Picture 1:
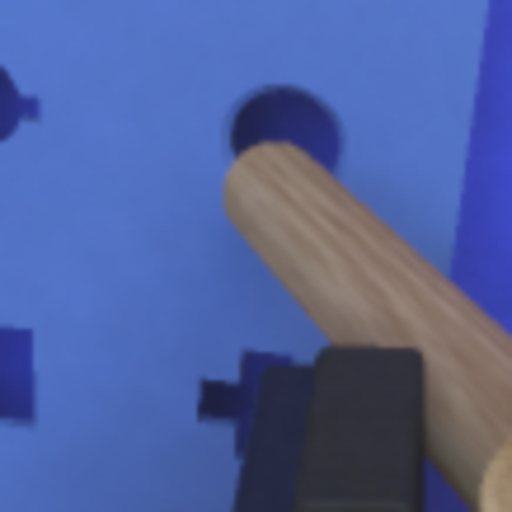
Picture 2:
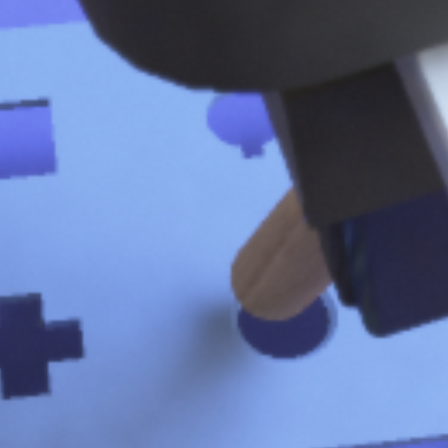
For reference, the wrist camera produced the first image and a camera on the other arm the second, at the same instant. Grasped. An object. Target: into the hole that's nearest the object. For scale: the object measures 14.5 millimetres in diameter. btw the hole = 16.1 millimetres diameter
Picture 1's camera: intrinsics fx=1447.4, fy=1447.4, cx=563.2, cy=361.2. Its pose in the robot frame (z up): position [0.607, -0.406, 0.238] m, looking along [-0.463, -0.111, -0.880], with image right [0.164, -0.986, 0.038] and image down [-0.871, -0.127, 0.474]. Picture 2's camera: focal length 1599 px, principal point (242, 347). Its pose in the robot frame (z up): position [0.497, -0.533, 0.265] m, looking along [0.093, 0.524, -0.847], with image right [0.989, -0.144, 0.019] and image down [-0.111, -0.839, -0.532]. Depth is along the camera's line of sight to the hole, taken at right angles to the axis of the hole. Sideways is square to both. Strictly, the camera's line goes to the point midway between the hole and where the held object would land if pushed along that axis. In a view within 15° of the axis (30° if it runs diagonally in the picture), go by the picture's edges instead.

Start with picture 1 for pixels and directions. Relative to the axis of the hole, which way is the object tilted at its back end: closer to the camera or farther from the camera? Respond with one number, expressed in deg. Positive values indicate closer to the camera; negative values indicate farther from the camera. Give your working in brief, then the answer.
Tip at (273, 192)
50 mm back along its center line: (396, 319)
If it were straight, that would be at (210, 362)
The difference has a component of 85.5 px closer to the camera
At about 7.98 px/mm, that's 85.5 / 7.98 = 10.7 mm
Its back end leans asin(10.7 / 50) = 12° that way, so its tip points farther from the camera
=> 12
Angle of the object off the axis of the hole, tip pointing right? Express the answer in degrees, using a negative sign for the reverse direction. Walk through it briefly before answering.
Tip at (273, 192)
50 mm back along its center line: (396, 319)
If it were straight, that would be at (210, 362)
The difference has a component of 158.6 px right
At about 9.17 px/mm, that's 158.6 / 9.17 = 17.3 mm
Its back end leans asin(17.3 / 50) = 20° that way, so its tip points left
=> -20
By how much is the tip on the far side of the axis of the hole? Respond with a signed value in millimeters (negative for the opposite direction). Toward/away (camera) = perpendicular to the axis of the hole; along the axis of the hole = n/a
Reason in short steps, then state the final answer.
Picture 1: tip at (273, 192), hole at (284, 145)
Picture 2: tip at (272, 277), hole at (284, 315)
Let g be the gap along the axis, d the offset away from picture 1's camera, and s the offset to the right in picture 1
s ≈ 0.9 mm
In picture 1 it looks 6.7 mm out along the axis: 0.37 g + 0.93 d - 0.01 s = 6.7
In picture 2 it looks 6.1 mm out along the axis: 0.55 g + 0.03 d - 0.83 s = 6.1
Solving: g = 12.3 mm, d = 2.3 mm
=> 2.3
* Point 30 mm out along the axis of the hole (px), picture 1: (253, 225)
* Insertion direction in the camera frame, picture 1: [-0.04, -0.47, 0.88]
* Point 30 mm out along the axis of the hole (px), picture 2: (291, 210)
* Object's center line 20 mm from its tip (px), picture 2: (300, 249)
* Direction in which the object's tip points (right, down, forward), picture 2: [-0.19, 0.17, 0.97]
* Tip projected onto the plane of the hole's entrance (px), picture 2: (270, 318)
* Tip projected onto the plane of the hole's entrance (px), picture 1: (285, 161)
